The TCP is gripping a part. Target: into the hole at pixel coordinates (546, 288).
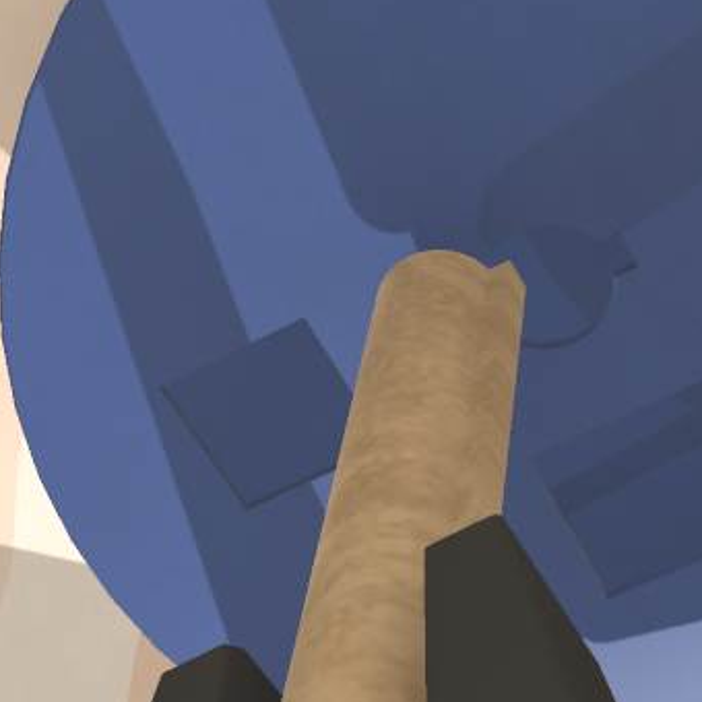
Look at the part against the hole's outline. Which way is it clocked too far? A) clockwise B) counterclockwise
B
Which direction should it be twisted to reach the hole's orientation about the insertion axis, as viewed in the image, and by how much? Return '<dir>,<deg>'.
clockwise,2
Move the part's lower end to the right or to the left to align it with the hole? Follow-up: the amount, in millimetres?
11 mm right
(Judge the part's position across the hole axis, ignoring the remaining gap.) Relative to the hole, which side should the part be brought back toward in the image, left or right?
Right
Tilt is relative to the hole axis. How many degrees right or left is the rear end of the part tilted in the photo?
6° left.
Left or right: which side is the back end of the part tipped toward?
Left
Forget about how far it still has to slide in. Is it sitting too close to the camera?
Yes
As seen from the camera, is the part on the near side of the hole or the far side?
near
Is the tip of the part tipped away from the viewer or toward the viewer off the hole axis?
Toward
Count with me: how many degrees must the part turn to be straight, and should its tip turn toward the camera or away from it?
3 degrees, away from the camera.
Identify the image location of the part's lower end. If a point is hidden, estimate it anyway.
[441, 308]
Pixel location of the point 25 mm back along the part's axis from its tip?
[416, 446]
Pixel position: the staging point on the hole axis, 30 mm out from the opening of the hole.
[565, 435]
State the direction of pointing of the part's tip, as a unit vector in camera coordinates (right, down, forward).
[0.13, -0.64, 0.76]
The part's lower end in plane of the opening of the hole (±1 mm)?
No
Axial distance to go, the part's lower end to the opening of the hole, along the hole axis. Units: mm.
7 mm
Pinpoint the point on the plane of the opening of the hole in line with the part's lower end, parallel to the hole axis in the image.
[440, 279]
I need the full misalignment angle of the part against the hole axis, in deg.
7
